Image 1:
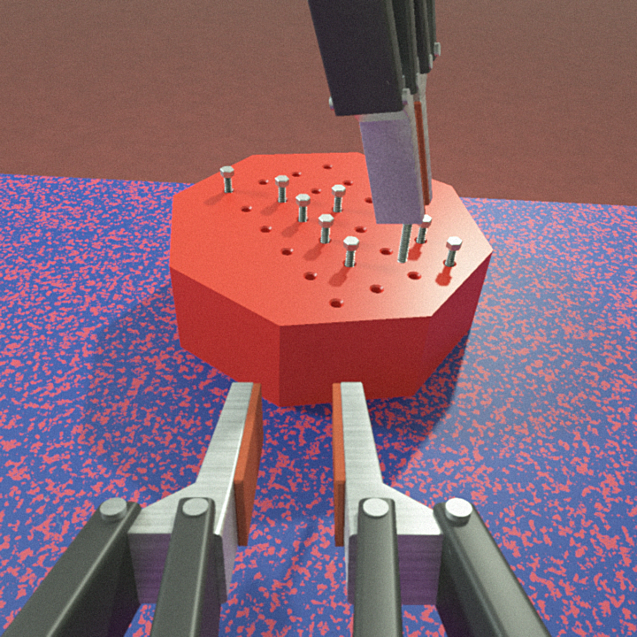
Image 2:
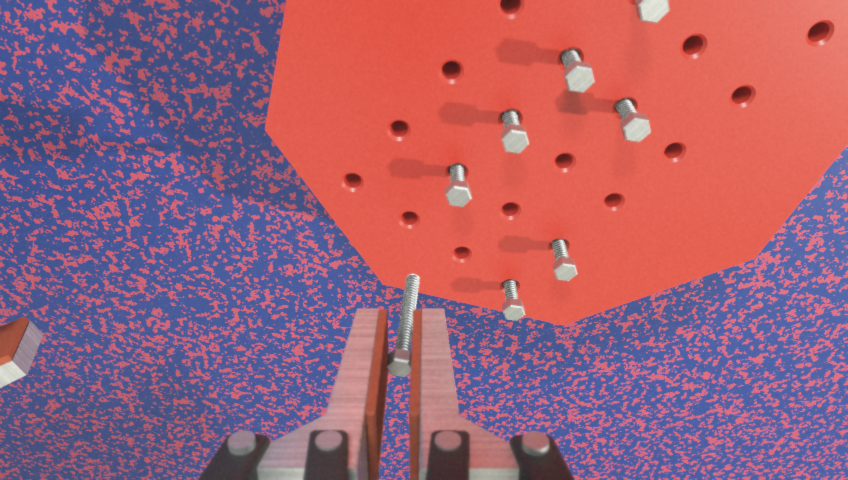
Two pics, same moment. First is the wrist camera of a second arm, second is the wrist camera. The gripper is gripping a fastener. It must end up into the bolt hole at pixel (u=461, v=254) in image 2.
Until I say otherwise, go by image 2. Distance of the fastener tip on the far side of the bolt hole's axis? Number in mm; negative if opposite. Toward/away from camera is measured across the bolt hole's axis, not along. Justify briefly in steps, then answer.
Image 2: tip at [413, 278], bolt hole at [461, 254]
Image 1: tip at [401, 260], bolt hole at [414, 275]
Let g be the gap along the axis, d the offset away from image 2's camera, and s the offset to the right in image 2
s ≈ -14.5 mm
In image 2 it looks 5.9 mm out along the axis: 0.63 g + 0.77 d + 0.04 s = 5.9
In image 1 it looks 5.1 mm out along the axis: 0.81 g - 0.05 d + 0.58 s = 5.1
Solving: g = 16.4 mm, d = -5.0 mm
Answer: -5.0

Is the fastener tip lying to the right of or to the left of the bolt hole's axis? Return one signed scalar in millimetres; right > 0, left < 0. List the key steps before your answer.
Tip at [413, 278], bolt hole at [461, 254]
Gap along the axis ≈ 16.3 mm
Pushed straight in, it lands at [414, 242]
Its miss has a component of 47.3 px left
Scale that way ≈ 3.26 px/mm
Offset = 47.3 / 3.26 = 14.5 mm
Answer: -14.5

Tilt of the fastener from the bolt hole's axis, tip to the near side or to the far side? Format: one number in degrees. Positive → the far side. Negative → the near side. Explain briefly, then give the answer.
If it were straight, the fastener would be seen about 41° from end-on
It's seen about 42° from end-on
Its tail end leans 42 - 41 = 1° to the far side, so its tip points to the near side
Answer: -1

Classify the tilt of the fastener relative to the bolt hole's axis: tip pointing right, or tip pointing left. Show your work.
Tip at [413, 278]
30 mm back along its center line: [401, 358]
If it were straight, that would be at [410, 358]
The difference has a component of 9.8 px left
At about 4.03 px/mm, that's 9.8 / 4.03 = 2.4 mm
Its tail end leans asin(2.4 / 30) = 5° that way, so its tip points right
Answer: right
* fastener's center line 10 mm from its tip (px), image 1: [404, 241]
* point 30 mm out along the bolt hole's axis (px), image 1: [425, 217]
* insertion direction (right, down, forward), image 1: [-0.05, 0.76, 0.65]
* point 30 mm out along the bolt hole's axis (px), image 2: [466, 324]
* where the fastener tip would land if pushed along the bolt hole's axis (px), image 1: [396, 291]
